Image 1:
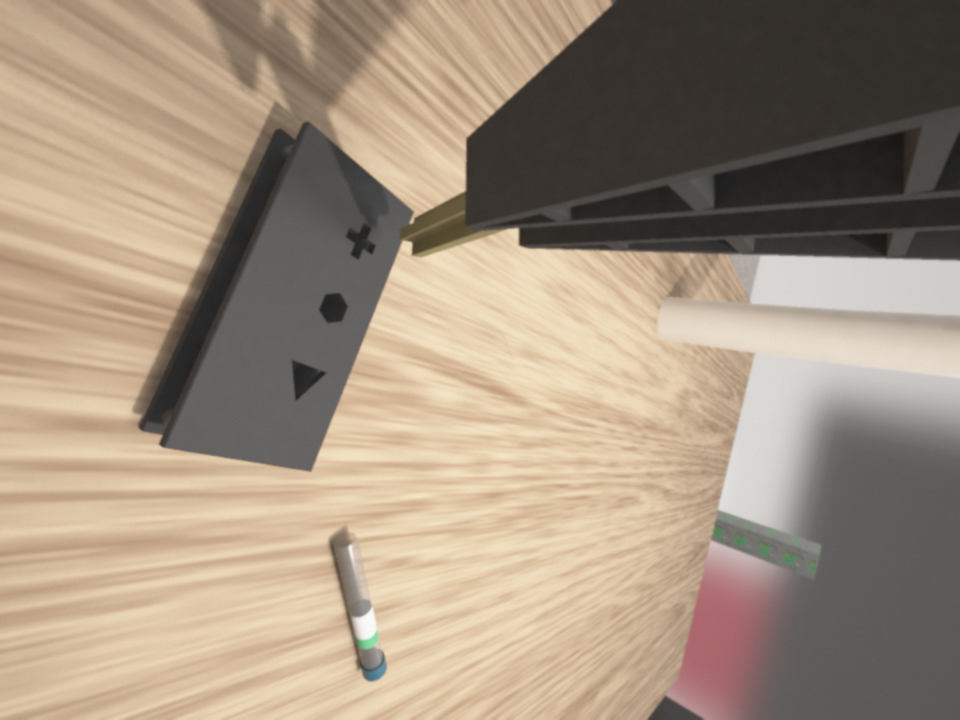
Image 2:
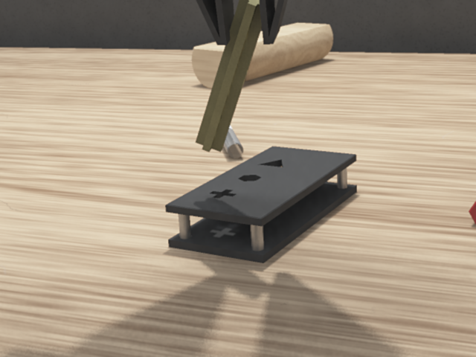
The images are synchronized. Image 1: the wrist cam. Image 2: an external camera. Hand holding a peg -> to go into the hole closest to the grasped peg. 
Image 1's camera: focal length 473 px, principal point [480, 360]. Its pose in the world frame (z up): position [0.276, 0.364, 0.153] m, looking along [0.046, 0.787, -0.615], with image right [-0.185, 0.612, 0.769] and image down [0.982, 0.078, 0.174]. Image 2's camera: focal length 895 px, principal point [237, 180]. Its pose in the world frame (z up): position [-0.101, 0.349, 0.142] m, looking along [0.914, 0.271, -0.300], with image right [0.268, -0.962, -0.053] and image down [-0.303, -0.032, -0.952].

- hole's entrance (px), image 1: [361, 241]
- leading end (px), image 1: [417, 238]
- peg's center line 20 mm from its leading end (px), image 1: [445, 225]
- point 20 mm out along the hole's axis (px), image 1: [401, 242]
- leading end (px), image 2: [208, 145]
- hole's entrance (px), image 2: [222, 193]
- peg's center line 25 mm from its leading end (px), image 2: [225, 93]
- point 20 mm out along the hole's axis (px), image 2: [220, 149]
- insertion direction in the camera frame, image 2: [0.05, 0.95, 0.30]
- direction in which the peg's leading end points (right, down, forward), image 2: [-0.29, 0.85, 0.45]
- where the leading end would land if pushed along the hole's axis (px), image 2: [212, 195]
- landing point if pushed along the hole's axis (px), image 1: [372, 237]
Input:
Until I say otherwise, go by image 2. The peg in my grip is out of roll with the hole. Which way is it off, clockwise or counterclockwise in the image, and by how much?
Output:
Counterclockwise, by 18°.
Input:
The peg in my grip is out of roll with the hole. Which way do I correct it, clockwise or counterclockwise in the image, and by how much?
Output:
Clockwise, by 18°.
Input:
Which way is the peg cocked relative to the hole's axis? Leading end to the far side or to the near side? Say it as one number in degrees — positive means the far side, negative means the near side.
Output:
11
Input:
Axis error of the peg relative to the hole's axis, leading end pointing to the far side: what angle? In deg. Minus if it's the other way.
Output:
11
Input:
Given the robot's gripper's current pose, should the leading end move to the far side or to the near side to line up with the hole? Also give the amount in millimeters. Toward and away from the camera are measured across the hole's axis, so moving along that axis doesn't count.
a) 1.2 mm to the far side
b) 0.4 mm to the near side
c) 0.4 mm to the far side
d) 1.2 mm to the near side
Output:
a
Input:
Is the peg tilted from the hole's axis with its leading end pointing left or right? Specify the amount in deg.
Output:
19 degrees left
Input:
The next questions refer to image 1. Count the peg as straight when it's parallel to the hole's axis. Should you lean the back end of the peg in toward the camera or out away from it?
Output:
away
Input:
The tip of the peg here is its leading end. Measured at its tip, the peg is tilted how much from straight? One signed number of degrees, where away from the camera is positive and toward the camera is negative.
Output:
+20°
